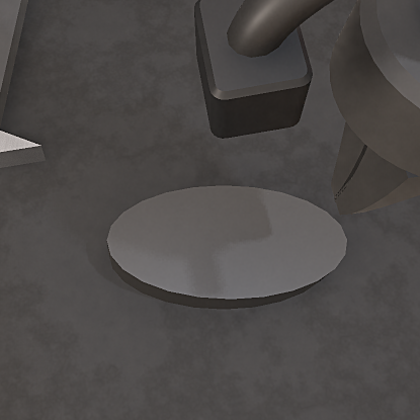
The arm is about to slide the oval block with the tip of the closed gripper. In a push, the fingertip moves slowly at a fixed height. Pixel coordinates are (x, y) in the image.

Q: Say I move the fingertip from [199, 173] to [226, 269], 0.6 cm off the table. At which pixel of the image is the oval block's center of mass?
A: [223, 247]

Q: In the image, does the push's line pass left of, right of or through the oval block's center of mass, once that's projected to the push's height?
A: Through it

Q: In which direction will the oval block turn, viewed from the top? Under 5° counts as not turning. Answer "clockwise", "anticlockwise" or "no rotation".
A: no rotation
